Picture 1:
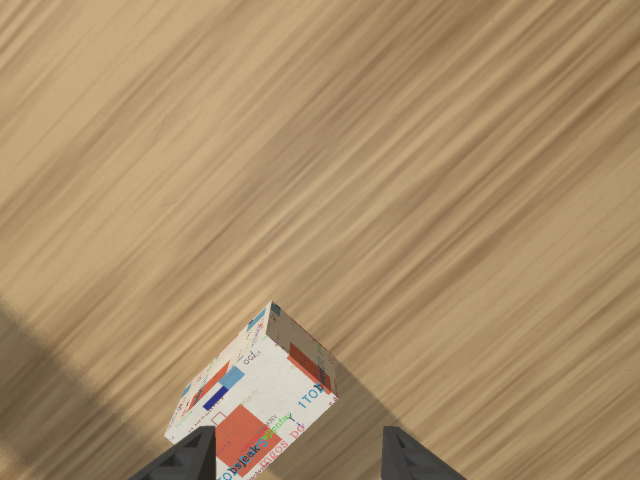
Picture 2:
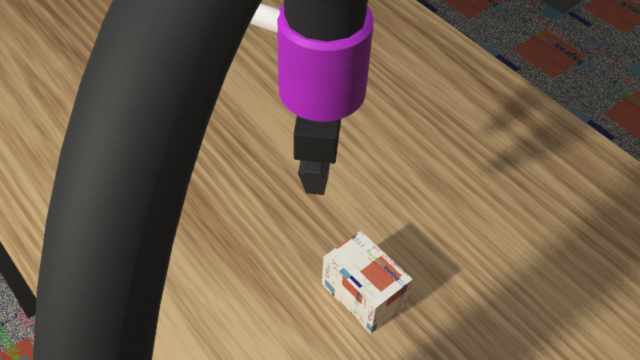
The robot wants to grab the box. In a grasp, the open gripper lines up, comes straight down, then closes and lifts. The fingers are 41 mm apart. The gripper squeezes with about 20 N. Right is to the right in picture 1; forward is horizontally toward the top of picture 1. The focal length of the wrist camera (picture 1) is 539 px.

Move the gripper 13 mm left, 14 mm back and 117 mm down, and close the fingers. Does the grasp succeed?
No

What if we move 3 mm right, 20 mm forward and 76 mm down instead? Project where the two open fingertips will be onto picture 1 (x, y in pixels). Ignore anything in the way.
(253, 285) and (362, 286)

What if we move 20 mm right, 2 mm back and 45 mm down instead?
(299, 374) and (422, 375)
